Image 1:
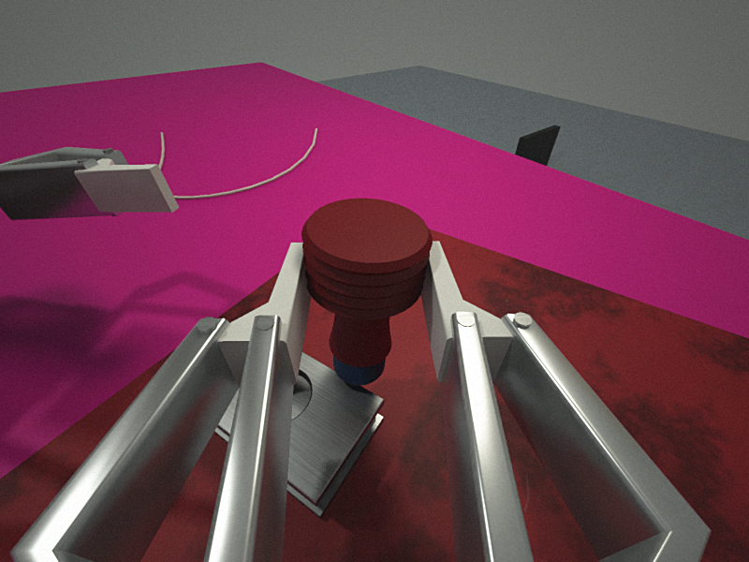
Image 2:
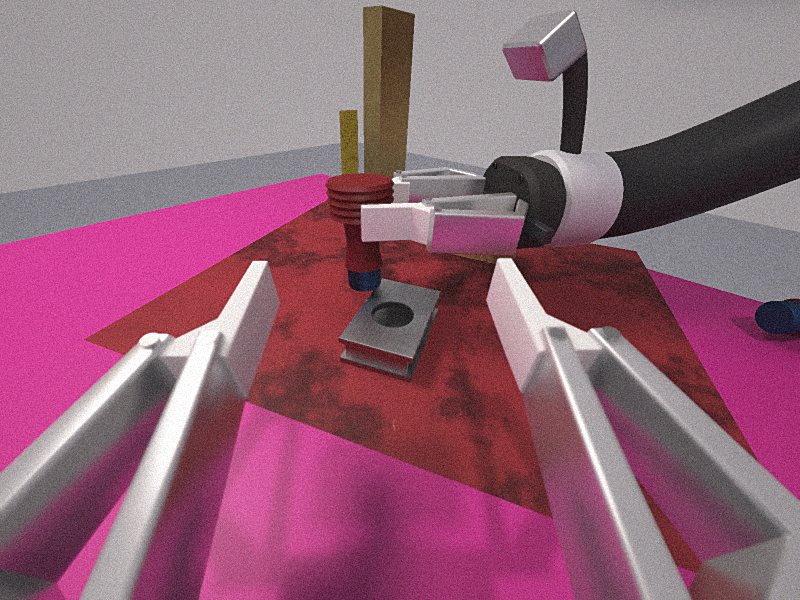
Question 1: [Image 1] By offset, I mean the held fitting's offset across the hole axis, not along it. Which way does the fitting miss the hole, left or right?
right

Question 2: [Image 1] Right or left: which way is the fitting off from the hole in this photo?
It's off to the right.

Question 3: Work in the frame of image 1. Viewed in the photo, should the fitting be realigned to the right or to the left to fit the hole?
Left

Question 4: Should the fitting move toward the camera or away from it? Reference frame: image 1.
toward

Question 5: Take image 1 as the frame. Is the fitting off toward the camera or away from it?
away

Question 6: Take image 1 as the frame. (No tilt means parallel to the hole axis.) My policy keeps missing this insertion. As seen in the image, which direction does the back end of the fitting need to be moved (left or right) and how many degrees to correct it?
Left, 3.9 degrees

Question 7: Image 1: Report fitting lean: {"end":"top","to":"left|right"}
{"end":"top","to":"right"}

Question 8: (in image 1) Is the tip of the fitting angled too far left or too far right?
Too far left
